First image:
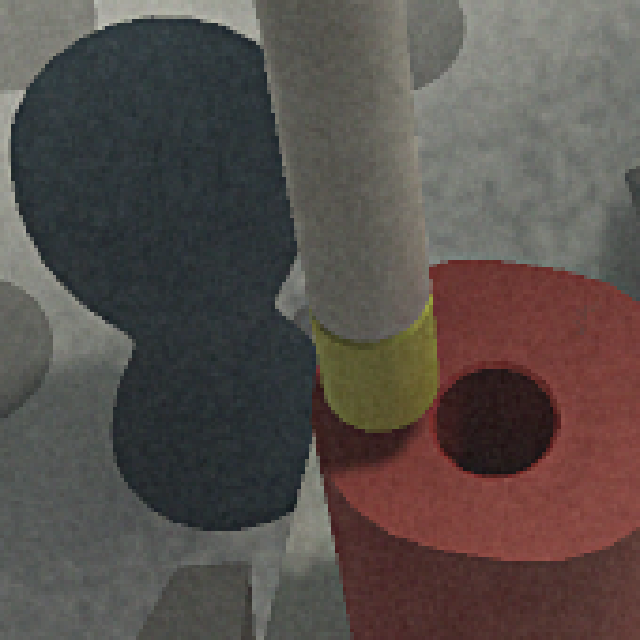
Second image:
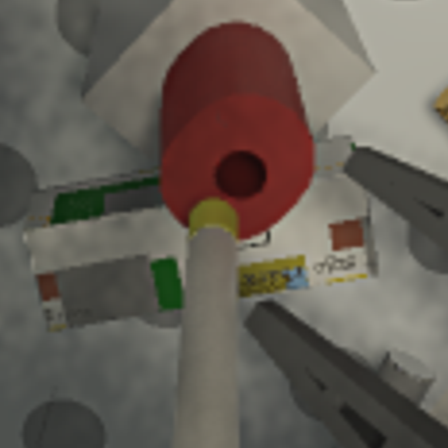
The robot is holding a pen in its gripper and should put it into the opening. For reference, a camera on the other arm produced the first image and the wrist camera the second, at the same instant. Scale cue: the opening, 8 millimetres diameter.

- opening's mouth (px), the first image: (494, 419)
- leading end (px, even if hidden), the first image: (382, 387)
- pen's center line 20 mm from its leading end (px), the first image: (359, 219)
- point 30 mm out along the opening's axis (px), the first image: (486, 180)
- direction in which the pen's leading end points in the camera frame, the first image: [0.01, 0.54, 0.84]
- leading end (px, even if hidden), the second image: (213, 219)
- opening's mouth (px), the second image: (241, 176)
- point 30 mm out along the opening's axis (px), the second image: (249, 251)
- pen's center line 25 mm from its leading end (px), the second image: (211, 283)
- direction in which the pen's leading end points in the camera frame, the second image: [-0.01, -0.44, 0.90]
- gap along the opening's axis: 0.36 cm
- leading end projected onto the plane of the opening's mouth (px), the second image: (212, 210)
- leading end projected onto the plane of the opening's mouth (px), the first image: (385, 411)
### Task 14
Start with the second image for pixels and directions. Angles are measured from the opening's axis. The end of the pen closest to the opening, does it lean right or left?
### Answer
It leans right.
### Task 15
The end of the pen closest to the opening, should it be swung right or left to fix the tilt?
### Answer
It should be swung left.
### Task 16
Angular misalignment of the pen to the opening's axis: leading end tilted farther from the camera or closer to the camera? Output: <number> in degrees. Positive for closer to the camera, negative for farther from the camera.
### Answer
-1
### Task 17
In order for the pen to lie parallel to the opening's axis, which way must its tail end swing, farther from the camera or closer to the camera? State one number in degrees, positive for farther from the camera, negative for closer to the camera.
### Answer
1
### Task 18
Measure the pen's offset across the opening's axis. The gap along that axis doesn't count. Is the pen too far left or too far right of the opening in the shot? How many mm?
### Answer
Left, 4.9 mm
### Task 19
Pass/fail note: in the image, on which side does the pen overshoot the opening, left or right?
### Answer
Left
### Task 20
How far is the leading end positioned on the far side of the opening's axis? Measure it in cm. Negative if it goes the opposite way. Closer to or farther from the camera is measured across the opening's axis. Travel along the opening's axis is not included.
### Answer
0.54
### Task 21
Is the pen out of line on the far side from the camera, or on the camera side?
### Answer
On the far side from the camera, 5.4 mm.
